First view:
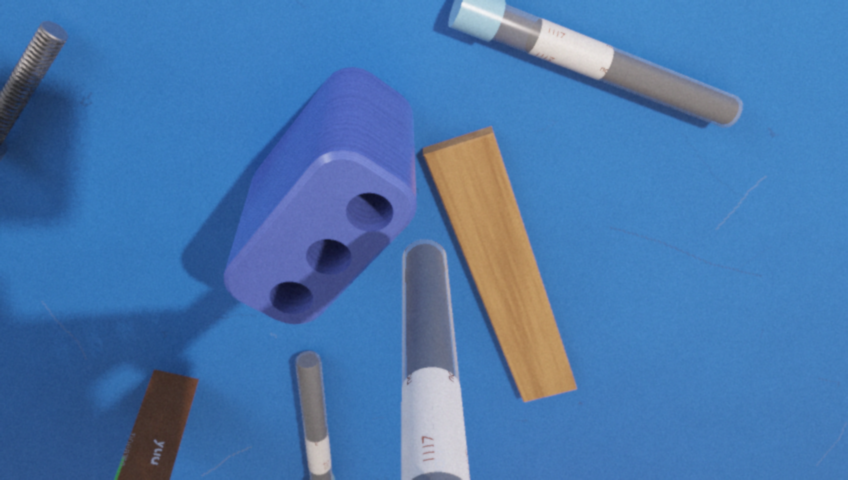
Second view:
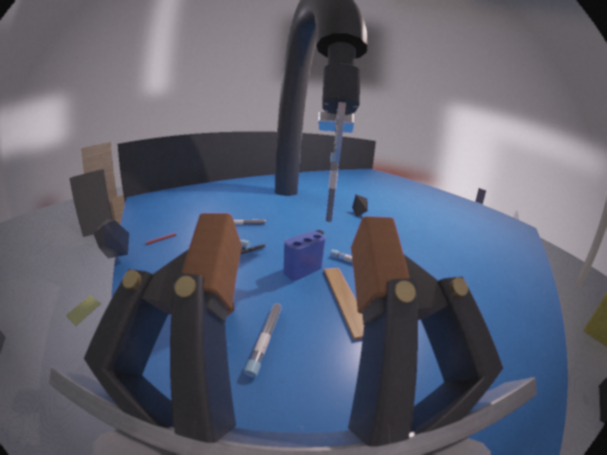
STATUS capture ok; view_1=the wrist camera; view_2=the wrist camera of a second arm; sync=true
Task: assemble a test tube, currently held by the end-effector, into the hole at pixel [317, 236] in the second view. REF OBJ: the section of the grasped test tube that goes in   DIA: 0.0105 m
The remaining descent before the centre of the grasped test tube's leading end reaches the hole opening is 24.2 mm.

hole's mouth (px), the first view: [369, 212]
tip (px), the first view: [424, 256]
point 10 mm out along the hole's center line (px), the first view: [368, 234]
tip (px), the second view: [328, 221]
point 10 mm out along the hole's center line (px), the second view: [317, 230]
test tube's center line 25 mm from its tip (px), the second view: [330, 204]
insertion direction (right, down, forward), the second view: [-0.05, 0.90, 0.42]
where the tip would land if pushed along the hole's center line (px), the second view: [326, 236]
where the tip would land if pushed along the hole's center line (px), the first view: [421, 199]

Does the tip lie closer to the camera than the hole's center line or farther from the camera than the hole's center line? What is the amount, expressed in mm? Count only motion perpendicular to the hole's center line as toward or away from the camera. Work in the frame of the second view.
3.5 mm farther

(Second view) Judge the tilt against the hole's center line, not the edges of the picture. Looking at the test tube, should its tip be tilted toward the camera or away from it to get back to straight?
away

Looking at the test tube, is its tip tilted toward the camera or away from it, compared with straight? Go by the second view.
toward

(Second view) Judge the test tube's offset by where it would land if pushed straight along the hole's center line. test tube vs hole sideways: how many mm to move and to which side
14.1 mm, left

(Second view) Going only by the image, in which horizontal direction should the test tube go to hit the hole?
Leftward
